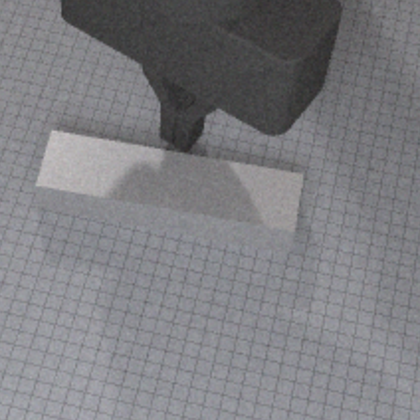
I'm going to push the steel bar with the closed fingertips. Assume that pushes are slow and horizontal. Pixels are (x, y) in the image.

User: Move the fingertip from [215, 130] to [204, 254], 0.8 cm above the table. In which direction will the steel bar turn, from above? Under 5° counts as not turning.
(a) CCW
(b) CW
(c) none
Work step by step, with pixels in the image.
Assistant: In the image, it goes mostly down.
The center of mass is at [169, 191].
The push's line passes right of the center of mass.
Pushing down, right of the center of mass, turns it clockwise.
Answer: b
